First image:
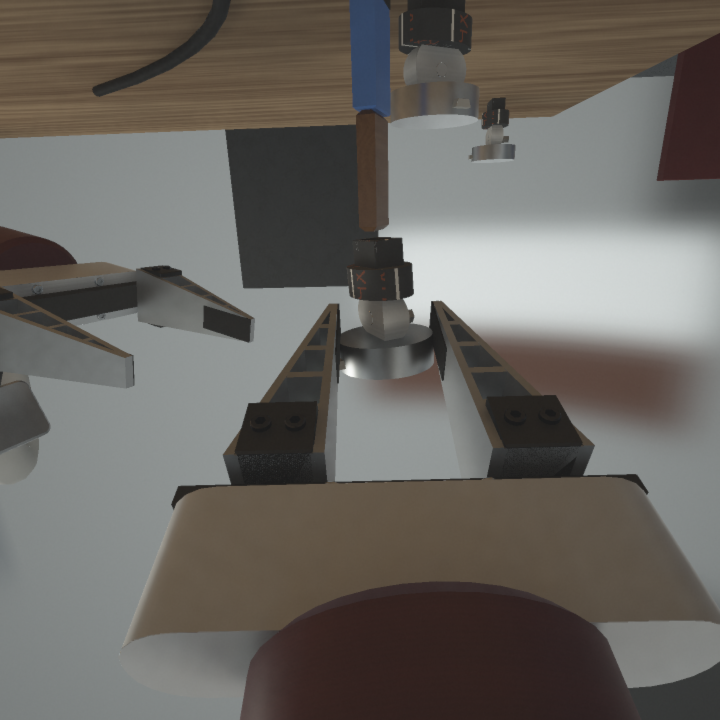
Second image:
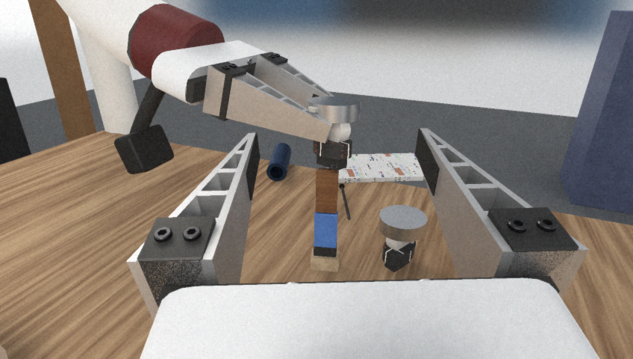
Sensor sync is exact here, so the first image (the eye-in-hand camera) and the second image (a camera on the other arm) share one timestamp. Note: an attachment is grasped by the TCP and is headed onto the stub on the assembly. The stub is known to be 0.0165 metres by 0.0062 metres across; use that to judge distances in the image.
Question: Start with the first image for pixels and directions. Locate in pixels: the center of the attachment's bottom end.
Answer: (376, 238)
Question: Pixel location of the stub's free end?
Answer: (374, 230)
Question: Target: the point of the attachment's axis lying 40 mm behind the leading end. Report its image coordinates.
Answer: (384, 344)
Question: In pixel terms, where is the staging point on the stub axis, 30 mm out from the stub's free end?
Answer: (376, 312)
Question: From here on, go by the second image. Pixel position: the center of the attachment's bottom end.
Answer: (331, 165)
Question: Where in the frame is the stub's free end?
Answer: (327, 169)
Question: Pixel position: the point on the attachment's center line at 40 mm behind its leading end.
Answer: (333, 111)
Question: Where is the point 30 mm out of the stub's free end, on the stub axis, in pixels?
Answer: (328, 130)
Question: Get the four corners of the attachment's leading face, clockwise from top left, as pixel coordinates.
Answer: (315, 163), (326, 160), (347, 167), (336, 171)
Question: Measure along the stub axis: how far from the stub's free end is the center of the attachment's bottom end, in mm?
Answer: 3 mm
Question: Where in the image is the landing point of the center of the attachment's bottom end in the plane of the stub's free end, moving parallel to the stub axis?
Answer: (331, 169)
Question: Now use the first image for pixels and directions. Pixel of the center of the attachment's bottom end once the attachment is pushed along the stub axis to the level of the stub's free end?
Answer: (376, 229)
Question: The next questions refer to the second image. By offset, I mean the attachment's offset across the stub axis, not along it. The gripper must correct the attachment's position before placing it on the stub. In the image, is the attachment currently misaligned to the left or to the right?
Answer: To the right
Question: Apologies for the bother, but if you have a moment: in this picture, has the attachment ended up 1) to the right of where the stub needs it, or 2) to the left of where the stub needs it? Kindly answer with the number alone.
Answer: 1
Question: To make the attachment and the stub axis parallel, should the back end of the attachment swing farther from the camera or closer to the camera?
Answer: closer
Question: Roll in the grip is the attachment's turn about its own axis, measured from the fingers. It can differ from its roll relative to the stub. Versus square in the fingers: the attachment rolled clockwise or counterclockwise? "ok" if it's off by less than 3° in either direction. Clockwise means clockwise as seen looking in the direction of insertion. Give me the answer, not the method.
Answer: clockwise
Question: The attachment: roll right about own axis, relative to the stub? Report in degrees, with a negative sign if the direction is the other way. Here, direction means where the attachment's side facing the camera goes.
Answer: -39
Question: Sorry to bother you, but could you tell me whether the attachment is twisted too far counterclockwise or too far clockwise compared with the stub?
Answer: Clockwise
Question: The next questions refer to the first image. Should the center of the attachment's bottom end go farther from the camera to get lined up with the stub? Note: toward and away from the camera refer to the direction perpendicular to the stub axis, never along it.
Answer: no
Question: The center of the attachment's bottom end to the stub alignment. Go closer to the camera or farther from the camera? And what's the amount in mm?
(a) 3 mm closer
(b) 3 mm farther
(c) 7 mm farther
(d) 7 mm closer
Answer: a
